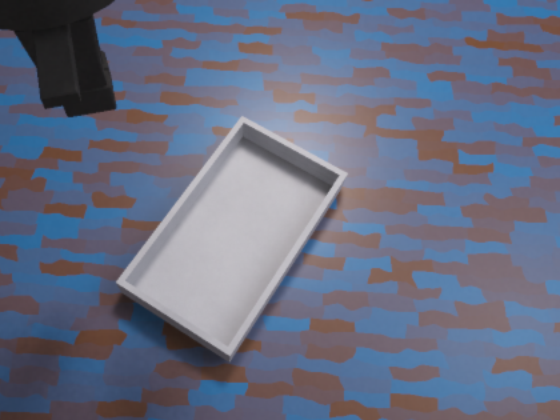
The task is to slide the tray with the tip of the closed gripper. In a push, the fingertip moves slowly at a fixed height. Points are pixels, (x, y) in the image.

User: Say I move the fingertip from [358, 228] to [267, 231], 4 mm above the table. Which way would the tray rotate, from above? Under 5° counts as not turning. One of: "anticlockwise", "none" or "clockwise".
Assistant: anticlockwise
